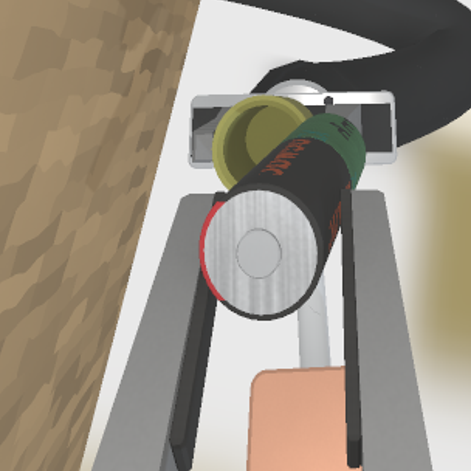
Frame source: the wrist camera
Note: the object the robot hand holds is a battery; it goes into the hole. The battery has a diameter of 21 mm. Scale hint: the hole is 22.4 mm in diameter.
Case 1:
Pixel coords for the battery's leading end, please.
(327, 152)
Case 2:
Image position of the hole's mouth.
(262, 147)
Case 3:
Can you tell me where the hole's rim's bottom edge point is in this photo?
(261, 191)
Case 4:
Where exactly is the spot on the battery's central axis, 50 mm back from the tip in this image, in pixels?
(287, 212)
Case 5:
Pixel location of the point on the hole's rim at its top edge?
(263, 105)
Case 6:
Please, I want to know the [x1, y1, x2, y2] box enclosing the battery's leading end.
[290, 113, 366, 193]
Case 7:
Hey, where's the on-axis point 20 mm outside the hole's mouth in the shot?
(253, 153)
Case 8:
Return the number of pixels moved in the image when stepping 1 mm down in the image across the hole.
3.9
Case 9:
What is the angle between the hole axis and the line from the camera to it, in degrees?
7°
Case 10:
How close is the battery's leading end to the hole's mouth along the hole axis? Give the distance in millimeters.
Unclear when looking along the axis: probably 0 to 19 mm. A look from the side would settle it.
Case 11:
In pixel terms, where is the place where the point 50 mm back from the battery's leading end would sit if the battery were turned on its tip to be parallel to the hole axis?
(324, 173)
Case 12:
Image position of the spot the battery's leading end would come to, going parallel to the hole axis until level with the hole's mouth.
(328, 152)
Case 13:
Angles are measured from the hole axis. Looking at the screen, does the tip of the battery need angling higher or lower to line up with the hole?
Lower
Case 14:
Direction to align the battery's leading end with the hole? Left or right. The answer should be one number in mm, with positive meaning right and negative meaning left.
-18.1
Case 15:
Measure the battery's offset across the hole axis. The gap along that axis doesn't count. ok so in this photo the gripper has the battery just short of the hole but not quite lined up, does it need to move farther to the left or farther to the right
farther to the left
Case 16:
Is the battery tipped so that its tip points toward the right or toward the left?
Its tip points toward the right.
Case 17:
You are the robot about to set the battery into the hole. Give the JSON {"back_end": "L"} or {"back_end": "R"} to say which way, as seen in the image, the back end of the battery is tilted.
{"back_end": "L"}
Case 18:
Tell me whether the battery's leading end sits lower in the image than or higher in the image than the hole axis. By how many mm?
lower, 1.1 mm
